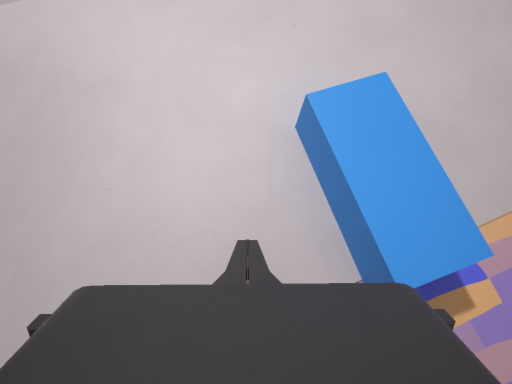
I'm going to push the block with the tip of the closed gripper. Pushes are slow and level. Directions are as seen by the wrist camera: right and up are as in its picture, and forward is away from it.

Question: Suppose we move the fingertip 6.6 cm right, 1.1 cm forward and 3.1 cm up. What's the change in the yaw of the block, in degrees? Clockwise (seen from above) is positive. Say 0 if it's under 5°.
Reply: 0

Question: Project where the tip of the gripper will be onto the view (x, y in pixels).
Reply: [357, 188]

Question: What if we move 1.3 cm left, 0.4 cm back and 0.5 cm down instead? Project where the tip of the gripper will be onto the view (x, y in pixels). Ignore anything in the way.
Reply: [224, 254]

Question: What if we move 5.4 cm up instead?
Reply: [247, 147]

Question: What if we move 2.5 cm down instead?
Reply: [247, 288]

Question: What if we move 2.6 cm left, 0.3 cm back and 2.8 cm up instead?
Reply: [199, 193]
